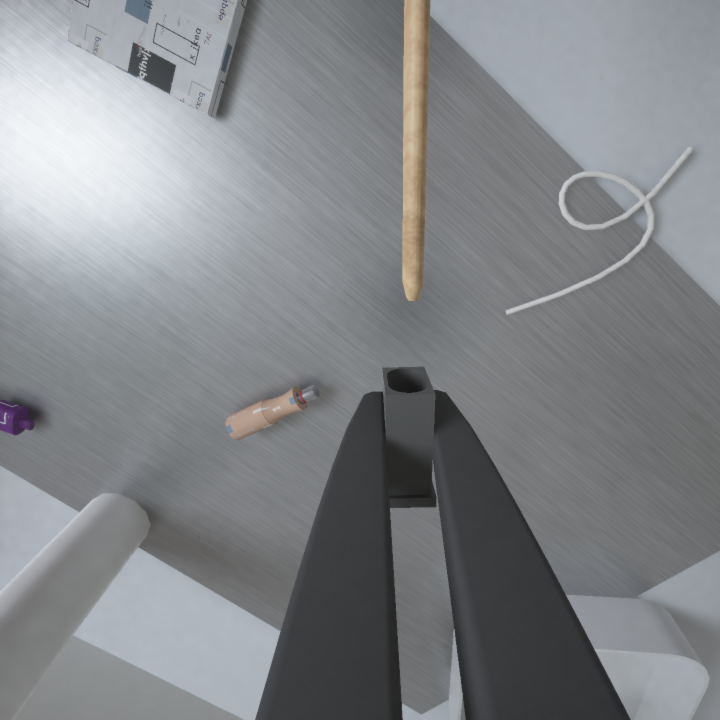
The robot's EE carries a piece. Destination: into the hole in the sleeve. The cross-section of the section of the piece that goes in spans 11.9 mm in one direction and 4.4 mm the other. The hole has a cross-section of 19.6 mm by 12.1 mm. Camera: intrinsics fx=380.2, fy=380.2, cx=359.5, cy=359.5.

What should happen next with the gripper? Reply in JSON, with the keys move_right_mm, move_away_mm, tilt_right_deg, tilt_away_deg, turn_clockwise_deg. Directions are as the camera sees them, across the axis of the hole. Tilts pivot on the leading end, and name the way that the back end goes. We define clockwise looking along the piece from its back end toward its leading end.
{"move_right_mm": -1.3, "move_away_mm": 13.3, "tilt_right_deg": 0, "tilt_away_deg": 0, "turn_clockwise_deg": 0}
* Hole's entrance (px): [406, 379]
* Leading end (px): [412, 298]
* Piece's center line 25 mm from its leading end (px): [413, 193]
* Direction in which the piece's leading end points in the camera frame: [0.03, 0.94, 0.35]
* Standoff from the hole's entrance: 28.8 mm
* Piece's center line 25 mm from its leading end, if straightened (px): [414, 193]
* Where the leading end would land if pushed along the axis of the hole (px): [410, 398]
